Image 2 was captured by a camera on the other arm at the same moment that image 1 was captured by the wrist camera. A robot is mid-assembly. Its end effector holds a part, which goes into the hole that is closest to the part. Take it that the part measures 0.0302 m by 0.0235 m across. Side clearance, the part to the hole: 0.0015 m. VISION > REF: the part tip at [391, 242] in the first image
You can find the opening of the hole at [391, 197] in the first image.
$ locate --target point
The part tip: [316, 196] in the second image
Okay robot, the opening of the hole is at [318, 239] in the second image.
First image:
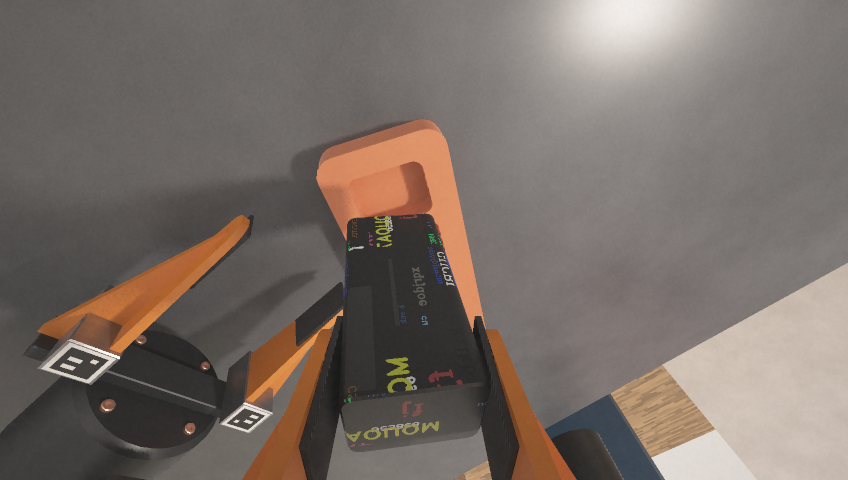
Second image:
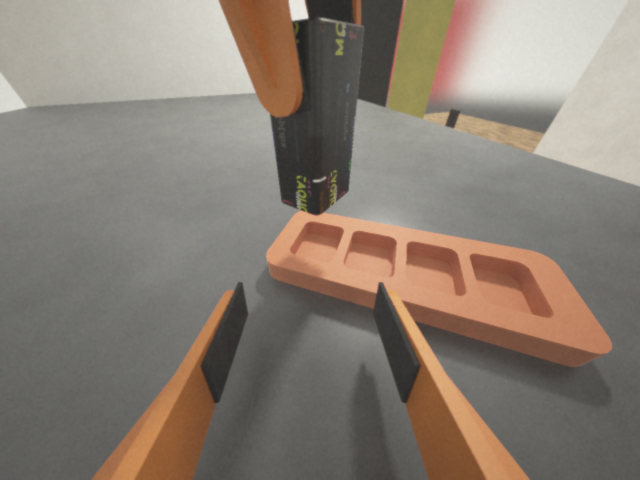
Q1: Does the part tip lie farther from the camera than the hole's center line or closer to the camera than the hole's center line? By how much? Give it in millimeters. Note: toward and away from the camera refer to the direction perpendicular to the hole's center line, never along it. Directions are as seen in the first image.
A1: 0 mm

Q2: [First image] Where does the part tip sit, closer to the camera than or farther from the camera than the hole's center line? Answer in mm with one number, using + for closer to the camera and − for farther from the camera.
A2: 0

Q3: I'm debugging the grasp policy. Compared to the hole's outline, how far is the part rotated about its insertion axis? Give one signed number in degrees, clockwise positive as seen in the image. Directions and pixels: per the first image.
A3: 16°

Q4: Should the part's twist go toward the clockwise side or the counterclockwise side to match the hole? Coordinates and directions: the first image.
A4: counterclockwise
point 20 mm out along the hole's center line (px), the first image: [396, 222]
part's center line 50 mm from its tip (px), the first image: [408, 367]
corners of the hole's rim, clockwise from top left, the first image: [344, 182], [420, 158], [434, 210], [366, 230]
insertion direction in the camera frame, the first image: [-0.13, -0.58, 0.80]
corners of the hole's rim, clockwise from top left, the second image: [307, 220], [345, 227], [331, 264], [287, 252]
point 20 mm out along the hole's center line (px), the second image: [317, 212]
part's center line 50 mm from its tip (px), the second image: [314, 74]
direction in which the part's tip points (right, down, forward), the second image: [0.03, 0.78, 0.63]
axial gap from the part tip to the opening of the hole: 32 mm
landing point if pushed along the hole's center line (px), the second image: [316, 242]
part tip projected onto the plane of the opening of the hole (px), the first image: [385, 198]
